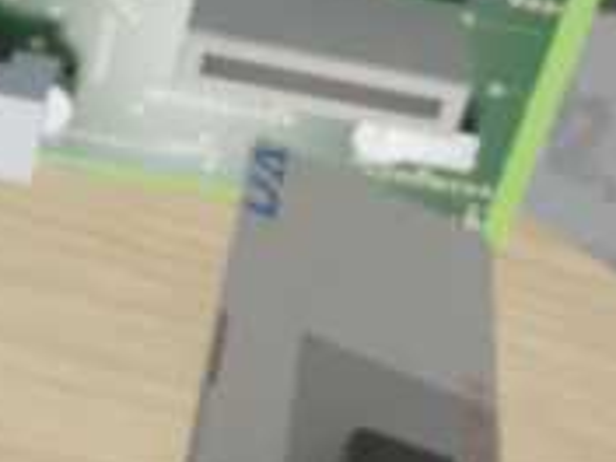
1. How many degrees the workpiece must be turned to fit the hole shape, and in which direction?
14° counterclockwise
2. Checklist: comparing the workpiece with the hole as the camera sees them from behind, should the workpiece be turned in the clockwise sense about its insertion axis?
No
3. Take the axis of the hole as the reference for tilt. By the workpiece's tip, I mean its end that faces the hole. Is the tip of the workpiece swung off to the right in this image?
Yes.
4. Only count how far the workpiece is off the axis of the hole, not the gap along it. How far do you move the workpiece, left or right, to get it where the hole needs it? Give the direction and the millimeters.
5 mm left
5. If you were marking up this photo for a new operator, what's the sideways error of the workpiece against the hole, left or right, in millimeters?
Right, 5 mm
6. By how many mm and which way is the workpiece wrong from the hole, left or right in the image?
5 mm right
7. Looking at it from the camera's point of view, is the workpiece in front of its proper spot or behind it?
behind
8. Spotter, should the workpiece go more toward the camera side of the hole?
Yes
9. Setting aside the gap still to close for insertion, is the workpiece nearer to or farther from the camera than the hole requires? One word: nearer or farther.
farther
